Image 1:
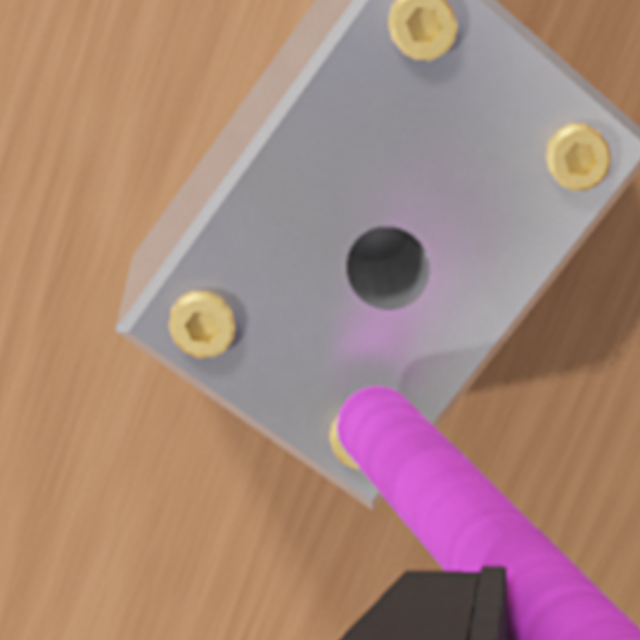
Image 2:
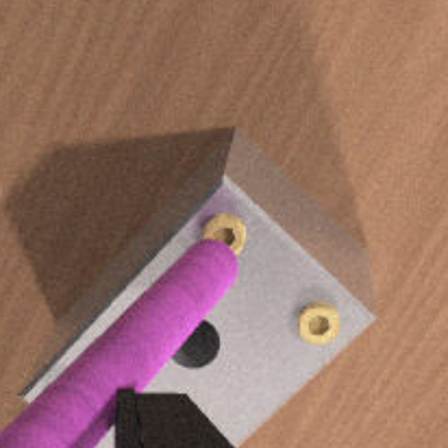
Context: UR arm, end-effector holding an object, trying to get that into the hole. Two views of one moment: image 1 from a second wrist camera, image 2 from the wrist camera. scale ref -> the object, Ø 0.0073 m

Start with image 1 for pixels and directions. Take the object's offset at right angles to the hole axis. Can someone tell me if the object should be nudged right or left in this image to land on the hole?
It should be nudged right.
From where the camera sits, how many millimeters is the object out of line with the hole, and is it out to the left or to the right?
2.4 mm, to the left
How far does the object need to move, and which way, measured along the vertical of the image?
12.8 mm toward the top
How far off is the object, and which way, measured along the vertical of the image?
12.8 mm toward the bottom
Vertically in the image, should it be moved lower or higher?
Higher
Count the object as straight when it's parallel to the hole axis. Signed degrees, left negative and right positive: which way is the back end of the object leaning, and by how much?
+11.0°
